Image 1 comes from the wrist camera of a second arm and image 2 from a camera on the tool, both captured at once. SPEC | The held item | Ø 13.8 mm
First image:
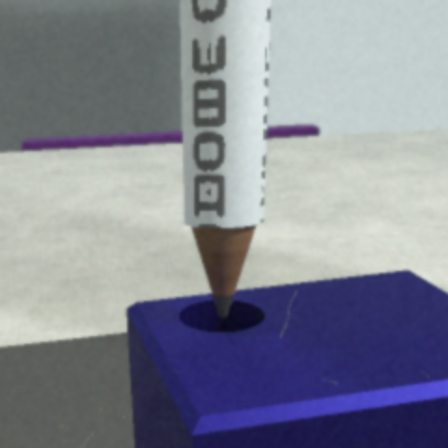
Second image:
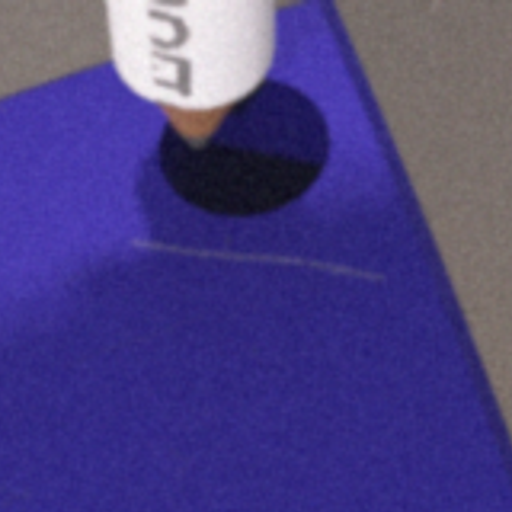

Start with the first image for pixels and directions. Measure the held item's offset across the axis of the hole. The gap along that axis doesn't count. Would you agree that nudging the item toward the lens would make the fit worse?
Yes

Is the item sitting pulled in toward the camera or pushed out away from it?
Pulled in toward the camera, 4 mm.

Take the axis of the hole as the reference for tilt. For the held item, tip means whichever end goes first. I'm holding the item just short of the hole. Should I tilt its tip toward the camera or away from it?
Away from the camera.
